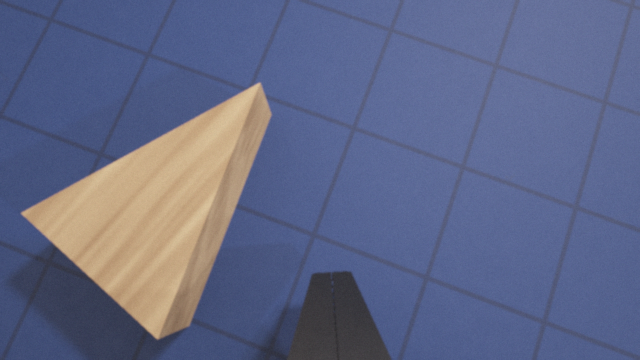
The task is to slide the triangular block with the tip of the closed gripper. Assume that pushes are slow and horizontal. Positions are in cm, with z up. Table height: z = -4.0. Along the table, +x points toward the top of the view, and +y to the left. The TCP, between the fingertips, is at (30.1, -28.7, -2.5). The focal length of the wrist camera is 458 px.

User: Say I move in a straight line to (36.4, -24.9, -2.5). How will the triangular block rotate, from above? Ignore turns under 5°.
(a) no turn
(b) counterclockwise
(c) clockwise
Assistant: b
